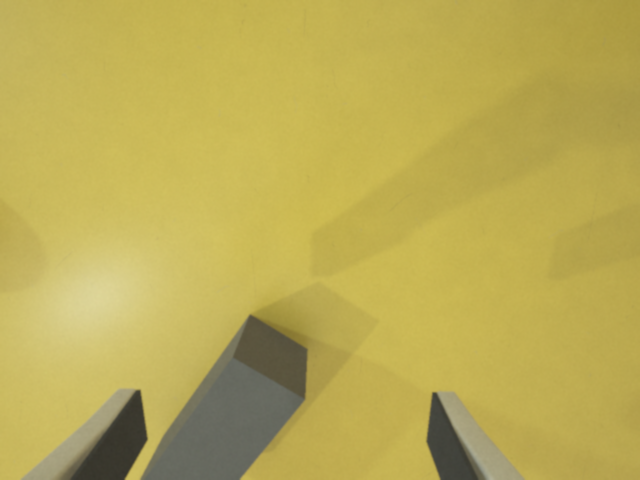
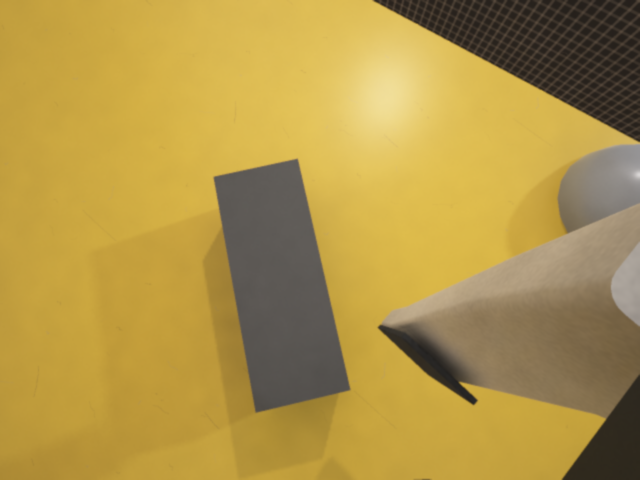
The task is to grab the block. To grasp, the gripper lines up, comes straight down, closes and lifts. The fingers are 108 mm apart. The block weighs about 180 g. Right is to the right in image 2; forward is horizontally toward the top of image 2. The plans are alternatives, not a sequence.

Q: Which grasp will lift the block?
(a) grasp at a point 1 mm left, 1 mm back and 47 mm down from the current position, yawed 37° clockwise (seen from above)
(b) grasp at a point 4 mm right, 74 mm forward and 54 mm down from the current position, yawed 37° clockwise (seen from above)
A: (b)
